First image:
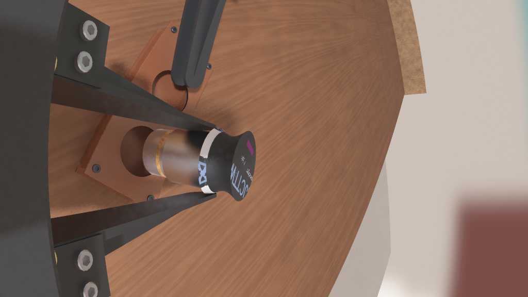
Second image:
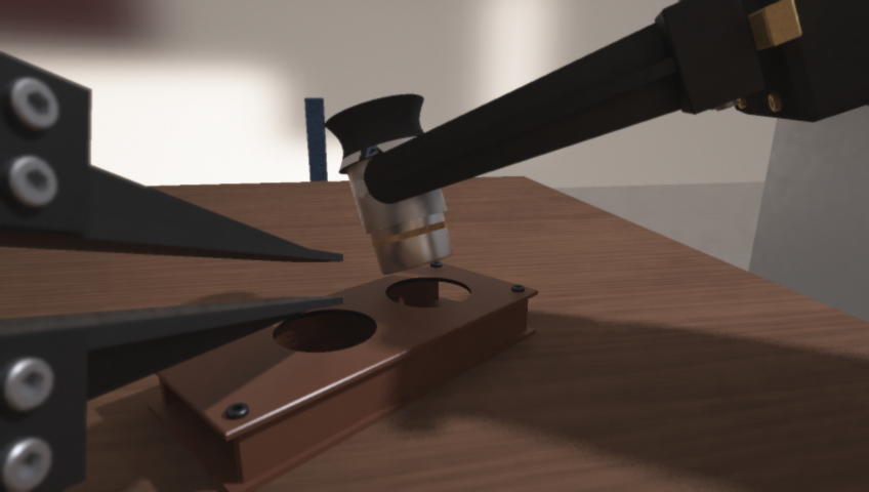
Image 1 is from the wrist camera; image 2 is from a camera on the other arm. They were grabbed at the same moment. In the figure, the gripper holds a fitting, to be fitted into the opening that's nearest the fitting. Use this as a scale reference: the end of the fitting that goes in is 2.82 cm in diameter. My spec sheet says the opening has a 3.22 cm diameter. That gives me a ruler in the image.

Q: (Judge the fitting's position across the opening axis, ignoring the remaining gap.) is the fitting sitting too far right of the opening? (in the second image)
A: no
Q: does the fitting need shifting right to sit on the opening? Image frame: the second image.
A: yes
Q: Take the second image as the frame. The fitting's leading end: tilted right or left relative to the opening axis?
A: Right
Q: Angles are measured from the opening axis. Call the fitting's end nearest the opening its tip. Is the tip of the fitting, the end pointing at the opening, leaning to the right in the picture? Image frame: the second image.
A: Yes
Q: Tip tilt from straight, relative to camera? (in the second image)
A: 14.4° toward the camera.
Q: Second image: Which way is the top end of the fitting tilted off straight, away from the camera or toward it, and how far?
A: Away from the camera, 14.4 degrees
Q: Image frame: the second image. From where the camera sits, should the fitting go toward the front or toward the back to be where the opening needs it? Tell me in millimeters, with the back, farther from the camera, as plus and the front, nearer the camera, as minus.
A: -1.5 mm
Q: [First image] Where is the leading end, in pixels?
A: (156, 151)
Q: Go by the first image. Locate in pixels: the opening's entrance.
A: (142, 151)
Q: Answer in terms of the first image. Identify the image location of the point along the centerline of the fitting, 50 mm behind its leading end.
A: (230, 164)
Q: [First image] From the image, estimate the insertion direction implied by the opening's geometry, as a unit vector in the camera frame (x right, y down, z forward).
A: [-0.82, 0.03, 0.57]
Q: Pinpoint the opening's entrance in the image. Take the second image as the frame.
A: (428, 291)
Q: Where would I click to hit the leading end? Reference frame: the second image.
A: (418, 264)
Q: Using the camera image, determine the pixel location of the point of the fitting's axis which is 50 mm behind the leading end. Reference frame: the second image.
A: (380, 134)
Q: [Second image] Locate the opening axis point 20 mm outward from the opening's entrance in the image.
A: (428, 239)
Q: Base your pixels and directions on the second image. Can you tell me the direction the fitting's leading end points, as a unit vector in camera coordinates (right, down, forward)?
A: [0.27, 0.96, 0.05]
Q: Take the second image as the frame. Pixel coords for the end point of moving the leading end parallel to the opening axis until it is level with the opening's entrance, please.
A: (418, 289)
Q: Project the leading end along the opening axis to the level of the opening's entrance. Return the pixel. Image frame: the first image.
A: (147, 152)
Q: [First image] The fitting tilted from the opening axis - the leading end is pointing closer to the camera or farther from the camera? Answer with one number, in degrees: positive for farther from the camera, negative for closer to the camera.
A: -19.0
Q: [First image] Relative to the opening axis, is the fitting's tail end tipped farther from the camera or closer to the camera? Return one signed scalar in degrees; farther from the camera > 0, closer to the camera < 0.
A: 19.0
